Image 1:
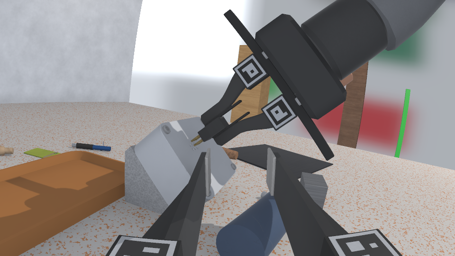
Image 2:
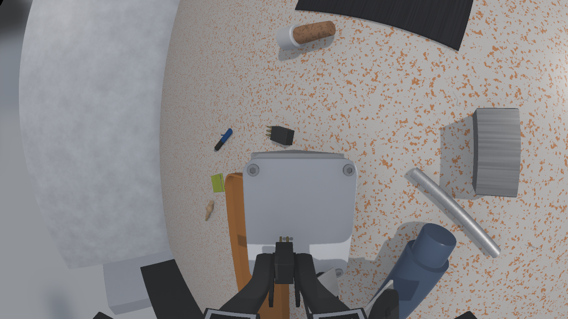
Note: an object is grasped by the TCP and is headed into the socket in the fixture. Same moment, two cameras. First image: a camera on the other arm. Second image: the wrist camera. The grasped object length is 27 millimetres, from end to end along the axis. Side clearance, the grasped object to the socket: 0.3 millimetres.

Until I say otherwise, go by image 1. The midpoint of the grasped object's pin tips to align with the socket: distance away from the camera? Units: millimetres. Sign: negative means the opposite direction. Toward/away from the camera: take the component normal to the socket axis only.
-2.1
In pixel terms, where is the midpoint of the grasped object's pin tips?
(194, 142)
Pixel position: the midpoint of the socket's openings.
(193, 146)
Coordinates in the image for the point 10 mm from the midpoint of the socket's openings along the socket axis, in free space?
(204, 138)
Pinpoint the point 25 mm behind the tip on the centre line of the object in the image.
(222, 122)
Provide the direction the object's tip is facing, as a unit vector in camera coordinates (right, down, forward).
[-0.78, 0.55, 0.31]
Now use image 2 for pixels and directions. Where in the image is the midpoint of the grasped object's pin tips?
(284, 243)
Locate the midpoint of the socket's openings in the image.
(287, 244)
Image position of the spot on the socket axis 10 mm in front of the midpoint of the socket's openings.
(288, 254)
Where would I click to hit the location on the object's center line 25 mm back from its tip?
(284, 272)
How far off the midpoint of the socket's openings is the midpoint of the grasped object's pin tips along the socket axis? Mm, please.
1.6 mm
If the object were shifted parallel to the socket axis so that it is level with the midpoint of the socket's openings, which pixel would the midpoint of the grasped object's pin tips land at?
(284, 241)
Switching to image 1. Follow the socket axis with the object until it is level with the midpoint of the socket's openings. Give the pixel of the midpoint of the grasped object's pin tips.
(193, 143)
